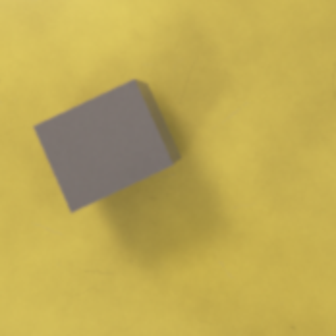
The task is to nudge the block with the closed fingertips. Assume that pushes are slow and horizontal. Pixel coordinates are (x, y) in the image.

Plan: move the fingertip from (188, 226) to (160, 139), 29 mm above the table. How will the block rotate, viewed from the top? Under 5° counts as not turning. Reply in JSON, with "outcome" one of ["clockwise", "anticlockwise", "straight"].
{"outcome": "anticlockwise"}
